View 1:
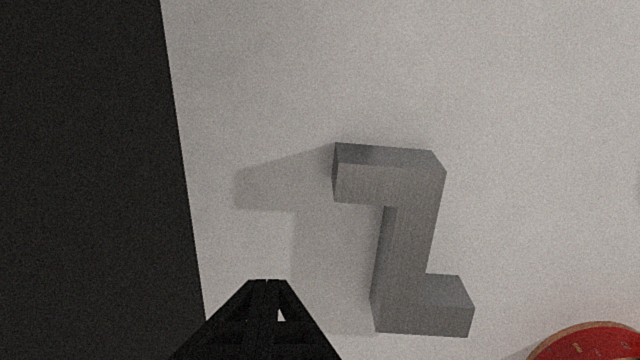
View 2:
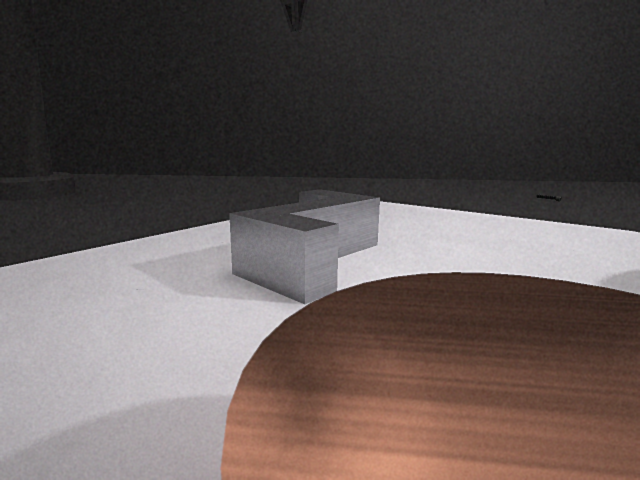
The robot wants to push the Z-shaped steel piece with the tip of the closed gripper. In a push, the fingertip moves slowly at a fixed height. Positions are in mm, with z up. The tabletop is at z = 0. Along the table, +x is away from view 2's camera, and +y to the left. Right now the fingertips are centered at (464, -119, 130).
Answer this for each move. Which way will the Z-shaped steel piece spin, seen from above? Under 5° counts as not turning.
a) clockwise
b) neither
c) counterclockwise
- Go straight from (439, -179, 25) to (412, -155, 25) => b
